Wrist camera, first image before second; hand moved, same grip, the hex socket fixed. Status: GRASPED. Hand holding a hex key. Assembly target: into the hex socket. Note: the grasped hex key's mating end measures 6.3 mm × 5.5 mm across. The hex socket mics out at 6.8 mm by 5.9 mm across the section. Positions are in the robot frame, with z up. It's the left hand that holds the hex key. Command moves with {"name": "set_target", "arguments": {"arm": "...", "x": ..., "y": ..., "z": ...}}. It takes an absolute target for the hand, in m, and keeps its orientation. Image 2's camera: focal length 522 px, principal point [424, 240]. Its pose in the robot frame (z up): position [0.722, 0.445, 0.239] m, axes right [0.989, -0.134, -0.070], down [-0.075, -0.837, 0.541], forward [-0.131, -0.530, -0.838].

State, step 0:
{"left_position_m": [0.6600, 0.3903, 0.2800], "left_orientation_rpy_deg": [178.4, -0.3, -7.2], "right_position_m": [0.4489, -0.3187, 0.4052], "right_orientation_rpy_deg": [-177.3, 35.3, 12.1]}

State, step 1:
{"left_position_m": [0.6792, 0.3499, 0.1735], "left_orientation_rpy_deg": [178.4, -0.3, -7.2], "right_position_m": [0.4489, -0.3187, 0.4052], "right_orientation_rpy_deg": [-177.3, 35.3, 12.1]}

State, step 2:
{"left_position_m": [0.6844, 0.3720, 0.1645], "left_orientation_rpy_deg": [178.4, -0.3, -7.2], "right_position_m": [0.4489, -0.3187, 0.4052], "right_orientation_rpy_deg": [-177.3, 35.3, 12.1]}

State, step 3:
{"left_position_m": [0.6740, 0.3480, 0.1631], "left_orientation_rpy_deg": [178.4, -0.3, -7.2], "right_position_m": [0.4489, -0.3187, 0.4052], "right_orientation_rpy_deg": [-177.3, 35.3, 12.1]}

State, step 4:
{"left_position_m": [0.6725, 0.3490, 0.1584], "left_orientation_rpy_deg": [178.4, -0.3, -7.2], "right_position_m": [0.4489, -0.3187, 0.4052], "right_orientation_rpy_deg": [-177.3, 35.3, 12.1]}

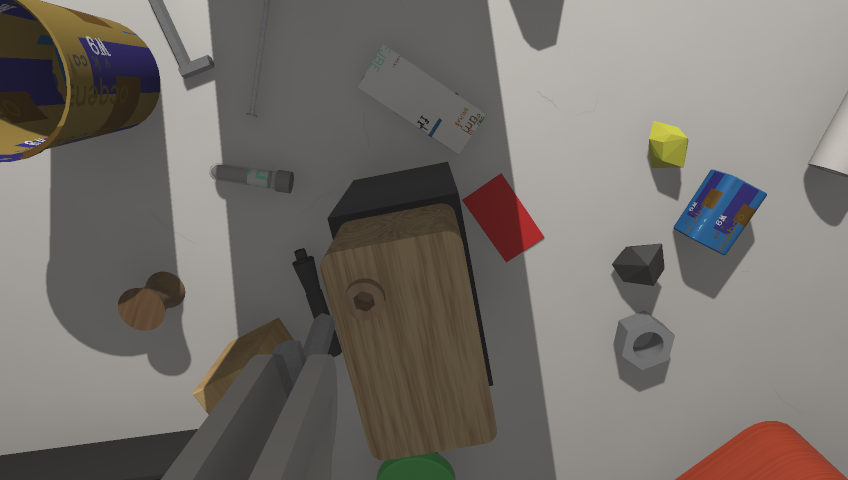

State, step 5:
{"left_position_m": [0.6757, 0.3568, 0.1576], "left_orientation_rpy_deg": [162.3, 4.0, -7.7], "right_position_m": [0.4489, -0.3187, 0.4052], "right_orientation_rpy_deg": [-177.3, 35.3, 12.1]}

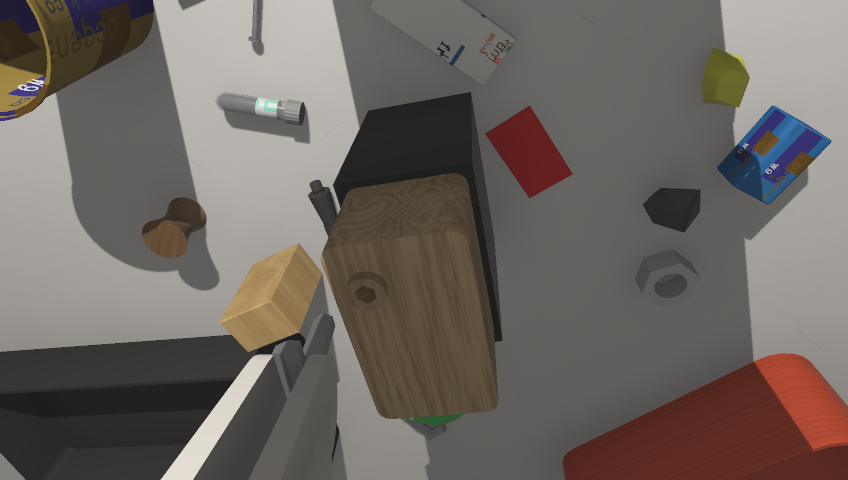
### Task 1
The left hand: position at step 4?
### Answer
[0.6725, 0.3490, 0.1584]
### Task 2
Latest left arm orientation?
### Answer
[162.3, 4.0, -7.7]
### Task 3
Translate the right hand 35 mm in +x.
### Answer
{"name": "set_target", "arguments": {"arm": "right", "x": 0.4839, "y": -0.3187, "z": 0.4052}}
